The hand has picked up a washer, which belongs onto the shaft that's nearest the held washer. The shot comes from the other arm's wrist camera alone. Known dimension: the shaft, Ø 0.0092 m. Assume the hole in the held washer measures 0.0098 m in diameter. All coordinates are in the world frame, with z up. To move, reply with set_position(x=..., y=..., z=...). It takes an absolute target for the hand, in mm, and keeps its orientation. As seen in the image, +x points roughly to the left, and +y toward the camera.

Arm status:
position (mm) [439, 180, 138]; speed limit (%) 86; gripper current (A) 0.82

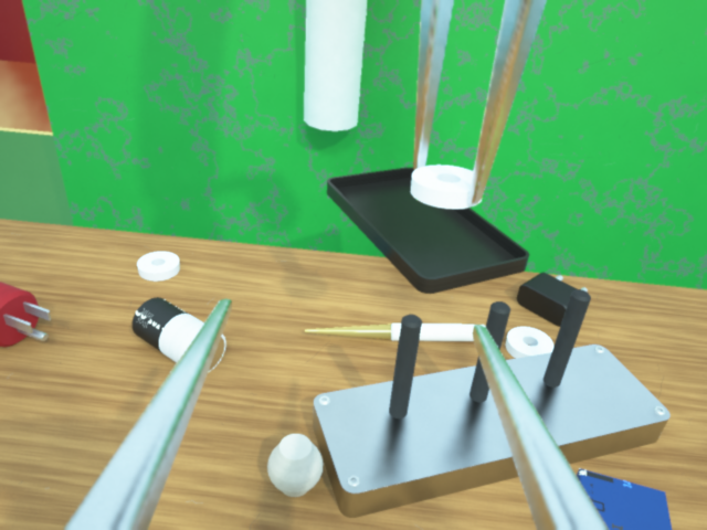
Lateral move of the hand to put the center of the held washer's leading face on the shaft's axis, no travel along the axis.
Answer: set_position(x=445, y=186, z=138)

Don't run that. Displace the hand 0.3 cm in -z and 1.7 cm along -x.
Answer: set_position(x=422, y=180, z=135)
